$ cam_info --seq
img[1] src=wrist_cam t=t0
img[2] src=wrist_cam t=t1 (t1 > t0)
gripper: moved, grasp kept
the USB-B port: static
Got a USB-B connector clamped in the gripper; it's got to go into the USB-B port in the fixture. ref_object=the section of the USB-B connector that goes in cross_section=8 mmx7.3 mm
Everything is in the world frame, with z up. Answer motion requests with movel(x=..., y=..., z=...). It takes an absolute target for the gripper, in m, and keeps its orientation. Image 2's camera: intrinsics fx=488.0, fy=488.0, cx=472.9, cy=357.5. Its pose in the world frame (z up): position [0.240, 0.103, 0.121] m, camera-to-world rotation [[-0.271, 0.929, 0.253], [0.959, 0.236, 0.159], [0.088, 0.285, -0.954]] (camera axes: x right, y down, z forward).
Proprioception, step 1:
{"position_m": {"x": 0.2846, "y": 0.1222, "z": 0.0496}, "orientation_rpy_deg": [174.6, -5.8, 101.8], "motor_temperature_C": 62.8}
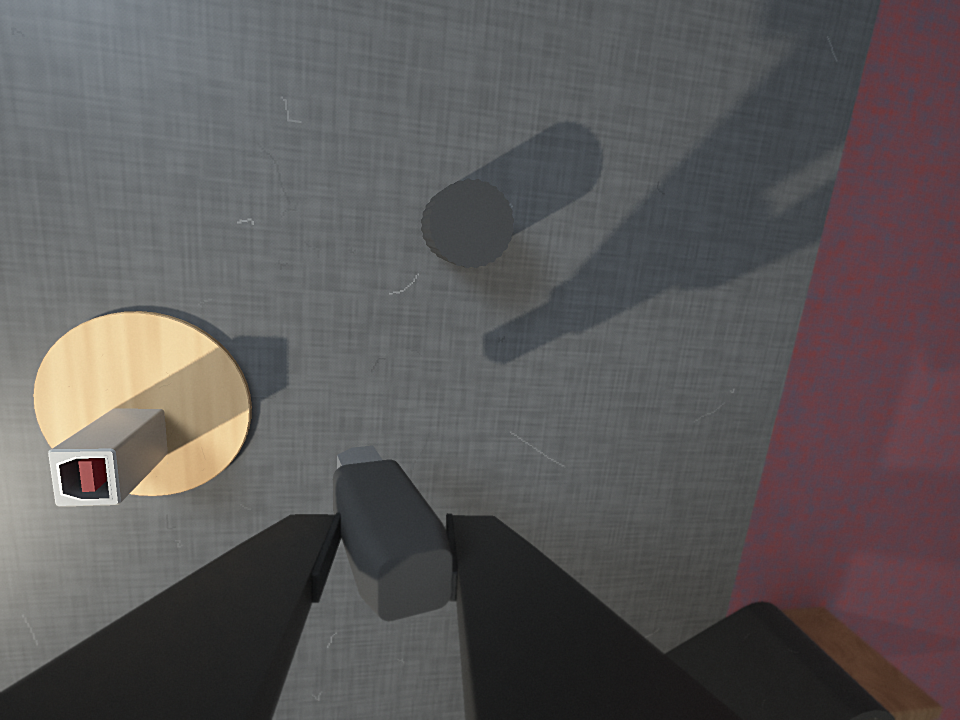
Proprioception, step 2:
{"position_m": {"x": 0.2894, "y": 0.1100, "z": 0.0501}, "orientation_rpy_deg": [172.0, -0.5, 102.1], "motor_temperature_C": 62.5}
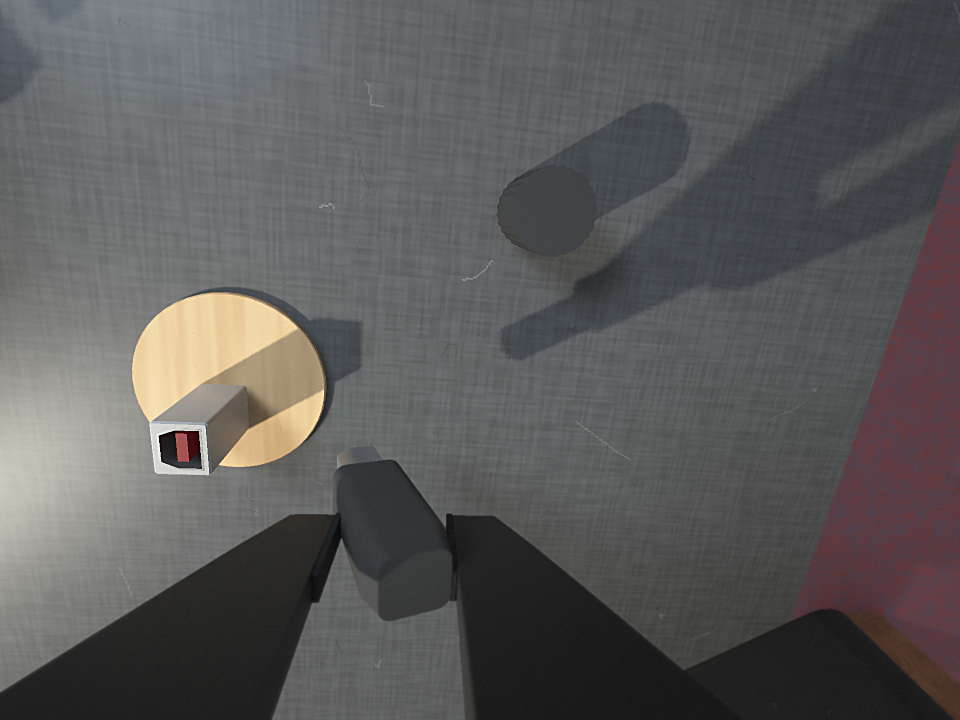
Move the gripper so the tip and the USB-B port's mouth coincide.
movel(x=0.2958, y=0.0748, z=0.0465)
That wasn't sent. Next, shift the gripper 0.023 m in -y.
movel(x=0.2894, y=0.0870, z=0.0501)
